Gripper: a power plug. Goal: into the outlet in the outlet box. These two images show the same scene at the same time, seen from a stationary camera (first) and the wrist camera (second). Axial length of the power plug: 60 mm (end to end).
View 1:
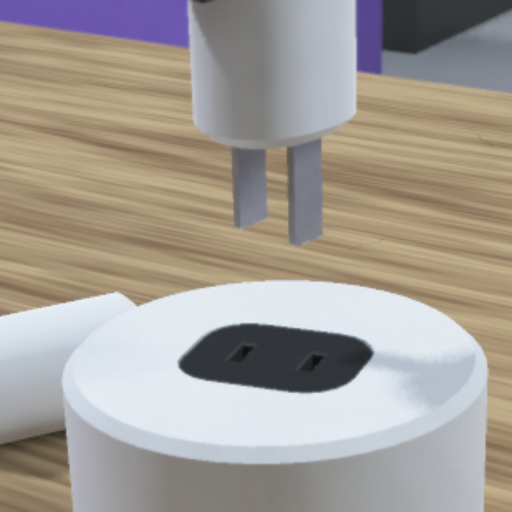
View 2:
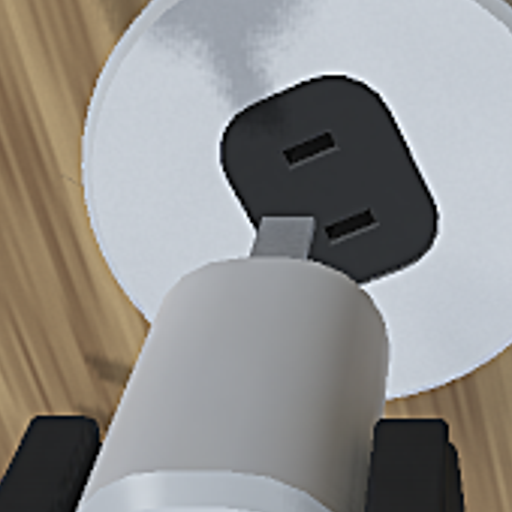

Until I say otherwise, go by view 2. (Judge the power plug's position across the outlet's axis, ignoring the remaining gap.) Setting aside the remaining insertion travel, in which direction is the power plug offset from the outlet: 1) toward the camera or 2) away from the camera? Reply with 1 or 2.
2
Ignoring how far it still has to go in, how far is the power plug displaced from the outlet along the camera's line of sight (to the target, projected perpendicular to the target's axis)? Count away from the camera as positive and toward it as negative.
+2 mm
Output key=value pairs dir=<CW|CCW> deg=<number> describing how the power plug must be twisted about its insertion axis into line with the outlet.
dir=CCW deg=23.5
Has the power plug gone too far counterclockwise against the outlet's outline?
No
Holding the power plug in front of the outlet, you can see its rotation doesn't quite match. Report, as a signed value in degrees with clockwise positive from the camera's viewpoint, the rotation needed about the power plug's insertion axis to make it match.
-23.5 degrees
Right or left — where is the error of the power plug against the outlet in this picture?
Left
